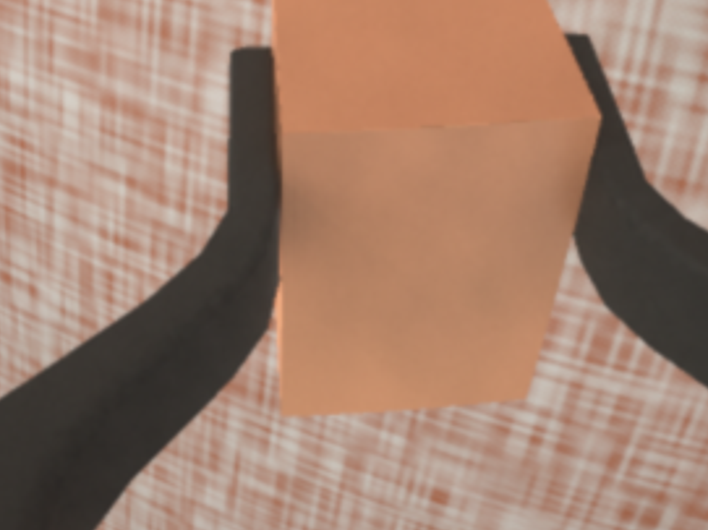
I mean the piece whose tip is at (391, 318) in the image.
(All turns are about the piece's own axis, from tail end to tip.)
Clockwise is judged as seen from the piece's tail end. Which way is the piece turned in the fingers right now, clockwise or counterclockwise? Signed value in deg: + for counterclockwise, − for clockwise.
1
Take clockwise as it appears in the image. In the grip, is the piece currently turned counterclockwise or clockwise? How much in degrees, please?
Counterclockwise, 1 deg
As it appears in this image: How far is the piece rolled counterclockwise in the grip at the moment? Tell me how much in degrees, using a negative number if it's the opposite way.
1
